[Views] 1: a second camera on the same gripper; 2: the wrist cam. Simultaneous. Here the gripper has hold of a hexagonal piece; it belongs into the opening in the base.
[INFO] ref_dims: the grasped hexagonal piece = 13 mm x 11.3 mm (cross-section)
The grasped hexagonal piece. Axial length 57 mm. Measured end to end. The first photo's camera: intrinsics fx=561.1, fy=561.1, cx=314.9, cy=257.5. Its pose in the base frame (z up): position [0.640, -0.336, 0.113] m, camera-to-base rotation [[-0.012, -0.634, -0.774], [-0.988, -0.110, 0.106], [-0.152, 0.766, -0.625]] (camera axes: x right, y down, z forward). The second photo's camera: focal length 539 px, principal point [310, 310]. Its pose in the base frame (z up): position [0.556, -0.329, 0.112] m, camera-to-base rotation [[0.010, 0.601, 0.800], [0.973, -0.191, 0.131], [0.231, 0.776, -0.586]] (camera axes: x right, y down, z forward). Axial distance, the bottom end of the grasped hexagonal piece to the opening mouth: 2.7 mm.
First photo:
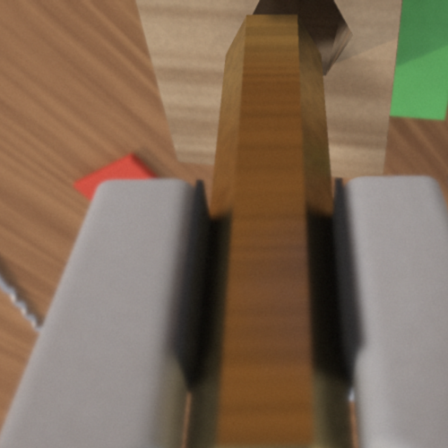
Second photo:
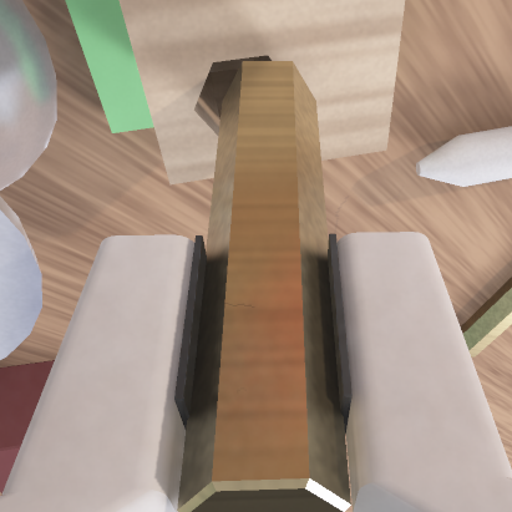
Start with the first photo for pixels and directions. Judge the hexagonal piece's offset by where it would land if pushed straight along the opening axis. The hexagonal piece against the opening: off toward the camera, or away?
away

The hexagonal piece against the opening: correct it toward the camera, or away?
toward the camera

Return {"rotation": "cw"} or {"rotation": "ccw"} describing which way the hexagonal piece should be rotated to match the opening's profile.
{"rotation": "ccw"}

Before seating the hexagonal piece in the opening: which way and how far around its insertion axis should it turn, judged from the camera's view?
counterclockwise 2°

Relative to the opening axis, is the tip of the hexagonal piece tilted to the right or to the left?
Left

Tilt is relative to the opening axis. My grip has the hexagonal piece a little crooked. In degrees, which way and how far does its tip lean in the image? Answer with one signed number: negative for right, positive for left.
11°
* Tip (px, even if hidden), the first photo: [273, 52]
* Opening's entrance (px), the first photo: [298, 31]
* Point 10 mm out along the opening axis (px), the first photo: [285, 72]
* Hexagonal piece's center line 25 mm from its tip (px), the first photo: [272, 180]
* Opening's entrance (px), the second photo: [245, 102]
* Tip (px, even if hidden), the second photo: [269, 99]
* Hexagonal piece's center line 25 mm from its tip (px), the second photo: [268, 221]
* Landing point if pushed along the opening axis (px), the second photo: [265, 88]
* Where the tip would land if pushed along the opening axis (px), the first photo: [277, 41]

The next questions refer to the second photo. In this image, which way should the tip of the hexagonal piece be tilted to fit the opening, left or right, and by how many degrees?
Left, 11 degrees

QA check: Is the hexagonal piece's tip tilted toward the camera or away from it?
The tip is tilted 3° away from the camera.

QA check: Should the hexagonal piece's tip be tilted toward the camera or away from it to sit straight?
The tip should be tilted 3° toward the camera.
